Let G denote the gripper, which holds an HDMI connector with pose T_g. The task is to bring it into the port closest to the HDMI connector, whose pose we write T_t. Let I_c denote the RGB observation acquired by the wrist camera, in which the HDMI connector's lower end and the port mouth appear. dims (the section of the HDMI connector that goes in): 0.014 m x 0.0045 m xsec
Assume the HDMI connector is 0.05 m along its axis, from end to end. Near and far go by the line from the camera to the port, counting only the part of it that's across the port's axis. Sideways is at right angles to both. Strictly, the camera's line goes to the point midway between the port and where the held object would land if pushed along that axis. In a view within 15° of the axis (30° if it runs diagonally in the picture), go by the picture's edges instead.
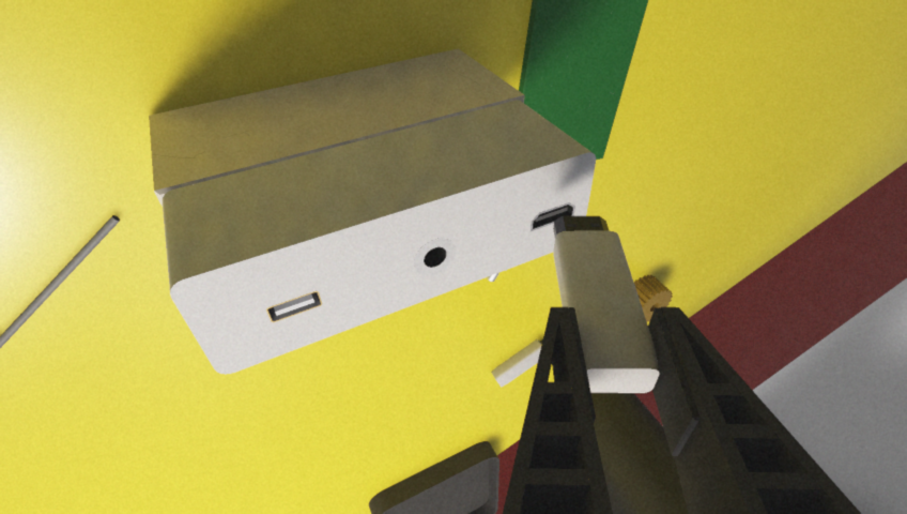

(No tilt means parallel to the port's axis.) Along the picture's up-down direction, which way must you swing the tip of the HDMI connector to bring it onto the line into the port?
Downward
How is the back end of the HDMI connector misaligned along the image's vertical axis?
Tilted down
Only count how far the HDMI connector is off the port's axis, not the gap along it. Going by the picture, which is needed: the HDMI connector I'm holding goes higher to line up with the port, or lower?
lower
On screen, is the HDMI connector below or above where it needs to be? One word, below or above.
above
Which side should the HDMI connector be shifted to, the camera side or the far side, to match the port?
The far side, 4.7 mm.
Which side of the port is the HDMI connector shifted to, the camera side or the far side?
The camera side, 4.7 mm.
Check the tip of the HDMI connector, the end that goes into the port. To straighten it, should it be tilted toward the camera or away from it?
Toward the camera
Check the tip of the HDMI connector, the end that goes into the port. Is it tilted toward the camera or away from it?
Away from it
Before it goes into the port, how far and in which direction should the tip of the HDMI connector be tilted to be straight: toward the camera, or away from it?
18.5° toward the camera
